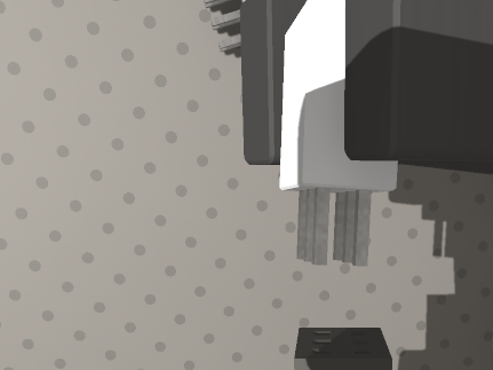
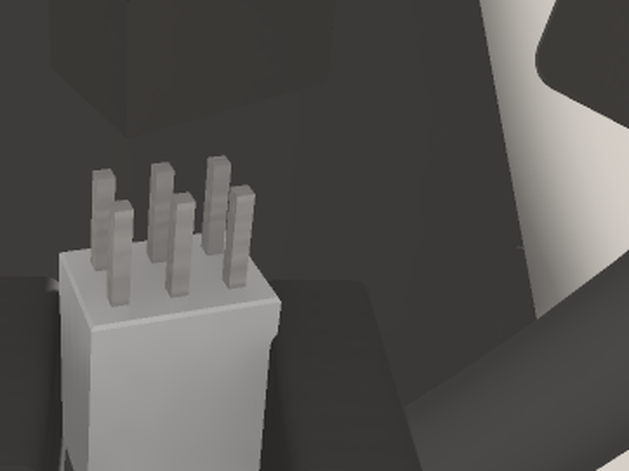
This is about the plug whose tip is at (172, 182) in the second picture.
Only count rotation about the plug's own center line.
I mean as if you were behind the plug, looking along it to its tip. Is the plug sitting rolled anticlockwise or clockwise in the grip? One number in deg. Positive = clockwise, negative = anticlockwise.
17.3
